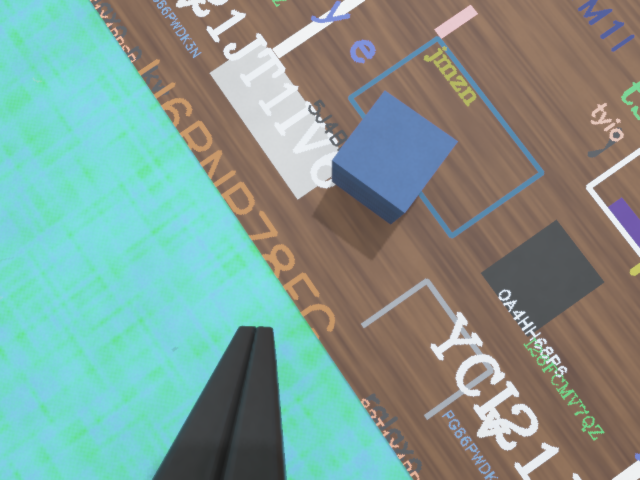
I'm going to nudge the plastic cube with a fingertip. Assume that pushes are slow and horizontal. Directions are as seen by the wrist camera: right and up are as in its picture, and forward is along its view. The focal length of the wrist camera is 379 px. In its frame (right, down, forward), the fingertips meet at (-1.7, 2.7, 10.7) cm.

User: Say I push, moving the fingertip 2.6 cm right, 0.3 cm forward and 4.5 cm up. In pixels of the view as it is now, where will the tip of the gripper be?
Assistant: (351, 178)

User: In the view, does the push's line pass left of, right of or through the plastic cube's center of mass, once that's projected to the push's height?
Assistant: Left of it

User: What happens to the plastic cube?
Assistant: It slides, and turns clockwise by about 15° (seen from above).

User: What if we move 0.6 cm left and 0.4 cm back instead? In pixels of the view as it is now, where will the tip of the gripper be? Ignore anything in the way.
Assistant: (232, 339)
